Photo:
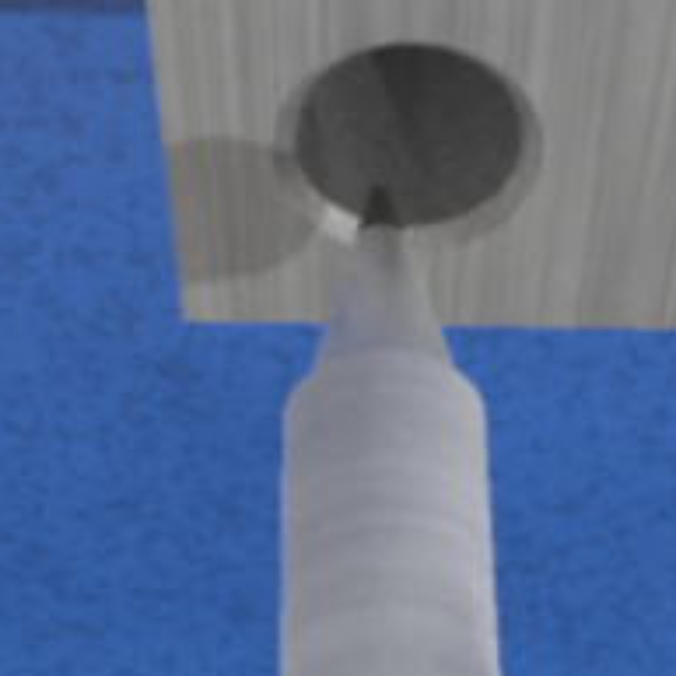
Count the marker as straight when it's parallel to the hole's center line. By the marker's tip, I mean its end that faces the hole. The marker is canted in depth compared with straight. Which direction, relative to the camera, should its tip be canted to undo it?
Toward the camera

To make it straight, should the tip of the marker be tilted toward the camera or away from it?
The tip should be tilted 2° toward the camera.

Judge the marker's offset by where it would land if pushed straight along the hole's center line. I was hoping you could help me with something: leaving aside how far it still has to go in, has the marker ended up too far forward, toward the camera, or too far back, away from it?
back

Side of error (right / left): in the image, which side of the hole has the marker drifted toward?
Left
